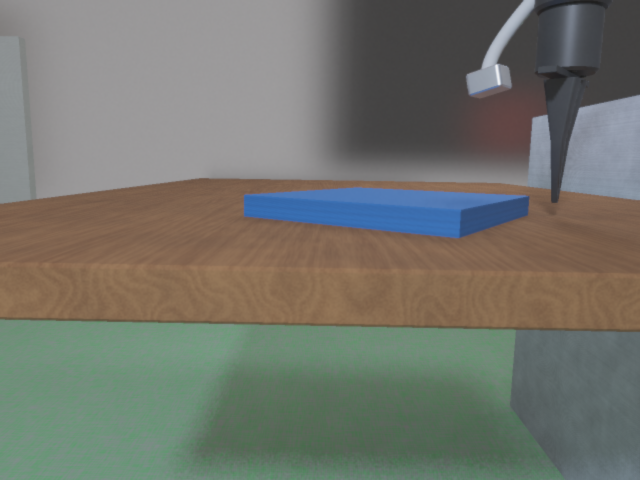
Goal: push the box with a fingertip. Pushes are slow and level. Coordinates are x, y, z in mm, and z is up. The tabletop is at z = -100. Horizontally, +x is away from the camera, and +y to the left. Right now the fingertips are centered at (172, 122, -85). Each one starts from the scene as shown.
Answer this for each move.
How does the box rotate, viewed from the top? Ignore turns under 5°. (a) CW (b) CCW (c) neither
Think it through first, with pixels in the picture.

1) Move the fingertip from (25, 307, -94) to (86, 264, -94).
Center of mass: (393, 205)
Path: (389, 228) to (430, 219)
Looking along the push, its line passes 62 mm right of the center of mass.
Pushing on the right turns it counterclockwise.
Answer: b

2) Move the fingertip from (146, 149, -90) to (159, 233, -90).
Center of mass: (393, 205)
Path: (538, 209) to (447, 207)
Looking along the push, its line passes 1 mm right of the center of mass.
That leaves almost no lever to turn it.
Answer: c

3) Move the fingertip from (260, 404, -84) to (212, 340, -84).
Center of mass: (393, 205)
Path: (280, 192) to (336, 195)
Looking along the push, its line passes 4 mm left of the center of mass.
That leaves almost no lever to turn it.
Answer: c
